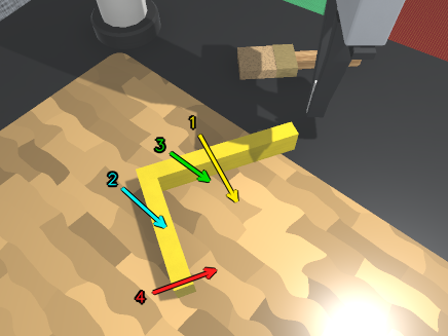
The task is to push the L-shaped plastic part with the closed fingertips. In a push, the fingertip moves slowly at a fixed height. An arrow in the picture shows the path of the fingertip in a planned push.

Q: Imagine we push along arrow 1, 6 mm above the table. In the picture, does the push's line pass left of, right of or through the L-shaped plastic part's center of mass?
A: Right of it

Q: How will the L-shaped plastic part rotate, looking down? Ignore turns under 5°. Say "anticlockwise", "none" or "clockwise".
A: clockwise
